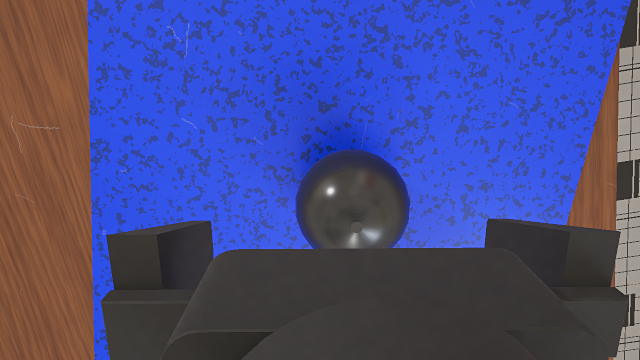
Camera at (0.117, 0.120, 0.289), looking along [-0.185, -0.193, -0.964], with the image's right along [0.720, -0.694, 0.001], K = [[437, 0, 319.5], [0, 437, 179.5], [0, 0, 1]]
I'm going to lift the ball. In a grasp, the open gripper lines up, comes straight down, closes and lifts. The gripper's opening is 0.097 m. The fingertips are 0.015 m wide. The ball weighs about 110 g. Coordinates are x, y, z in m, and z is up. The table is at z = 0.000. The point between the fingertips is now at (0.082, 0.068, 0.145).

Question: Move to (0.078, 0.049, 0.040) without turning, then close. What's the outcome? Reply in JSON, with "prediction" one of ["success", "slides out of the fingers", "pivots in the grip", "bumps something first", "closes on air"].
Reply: {"prediction": "success"}

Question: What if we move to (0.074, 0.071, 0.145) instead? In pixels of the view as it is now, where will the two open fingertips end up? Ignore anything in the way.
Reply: (191, 249) and (462, 247)

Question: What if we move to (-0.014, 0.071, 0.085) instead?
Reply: (112, 306) and (296, 305)
